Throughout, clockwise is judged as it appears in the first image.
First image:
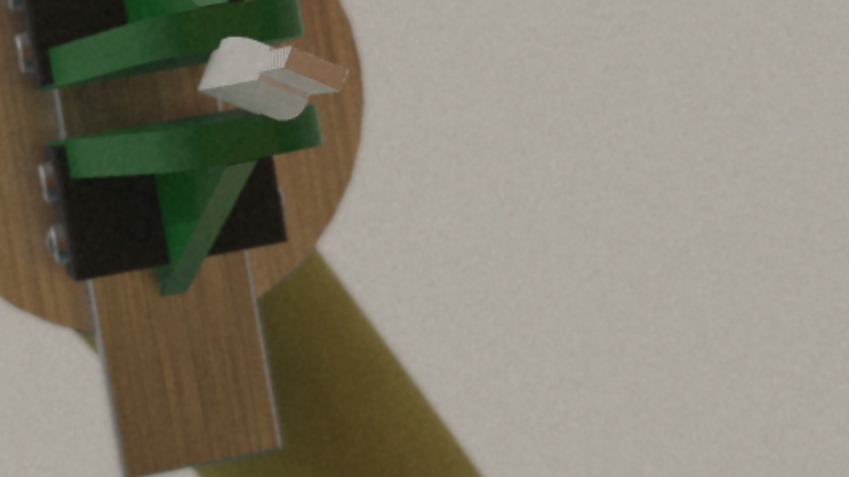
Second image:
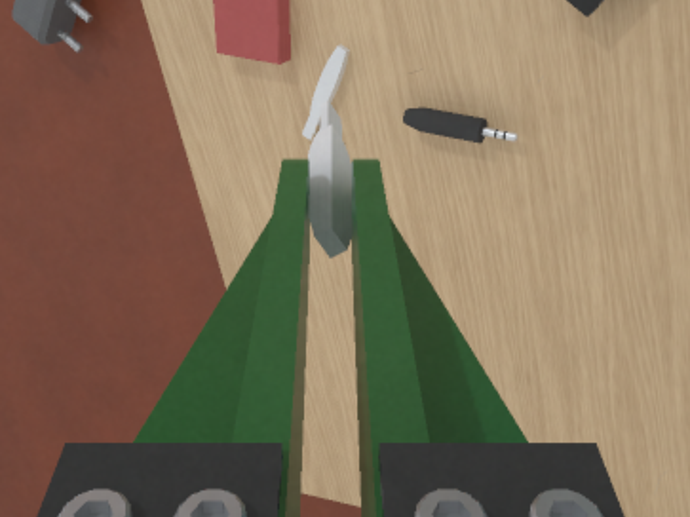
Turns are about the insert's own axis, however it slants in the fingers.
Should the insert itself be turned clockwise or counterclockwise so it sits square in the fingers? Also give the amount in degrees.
Counterclockwise, 32°

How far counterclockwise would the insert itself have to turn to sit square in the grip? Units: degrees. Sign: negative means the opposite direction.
32
